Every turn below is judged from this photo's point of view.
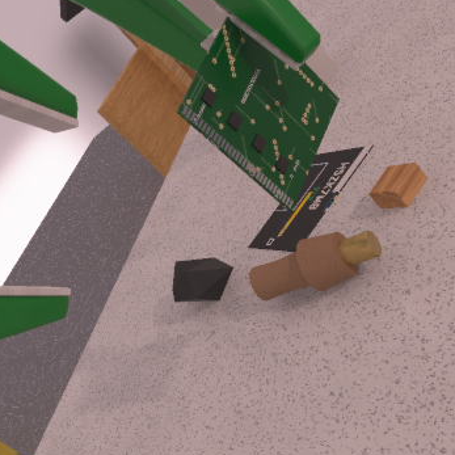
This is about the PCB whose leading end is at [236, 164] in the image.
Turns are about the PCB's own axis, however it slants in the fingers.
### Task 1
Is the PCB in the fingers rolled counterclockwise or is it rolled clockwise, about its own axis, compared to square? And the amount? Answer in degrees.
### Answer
clockwise, 28°
